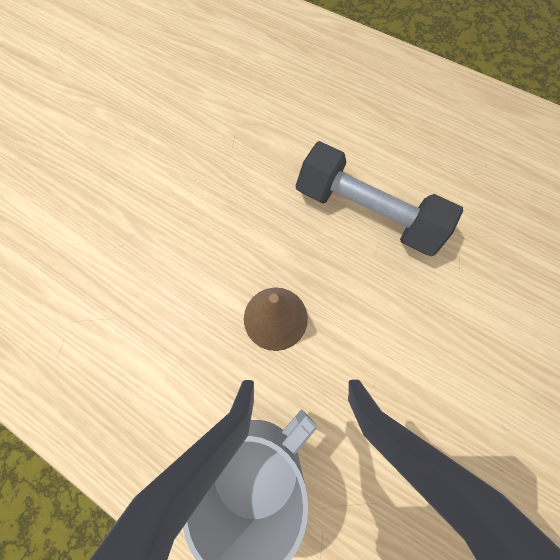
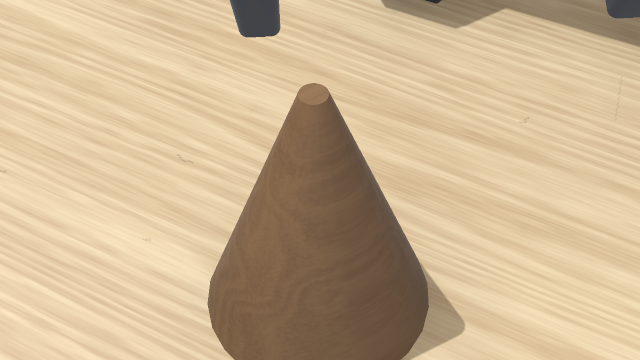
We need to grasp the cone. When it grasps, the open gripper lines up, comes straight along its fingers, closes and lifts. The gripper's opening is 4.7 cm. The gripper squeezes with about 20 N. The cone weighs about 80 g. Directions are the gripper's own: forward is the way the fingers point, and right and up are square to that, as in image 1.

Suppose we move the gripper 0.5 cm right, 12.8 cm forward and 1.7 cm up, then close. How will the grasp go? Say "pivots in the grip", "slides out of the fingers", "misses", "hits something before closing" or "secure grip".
hits something before closing

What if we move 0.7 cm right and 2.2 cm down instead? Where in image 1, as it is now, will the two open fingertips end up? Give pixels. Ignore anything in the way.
[268, 433] and [361, 433]

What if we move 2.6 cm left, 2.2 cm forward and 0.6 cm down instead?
[212, 382] and [294, 382]
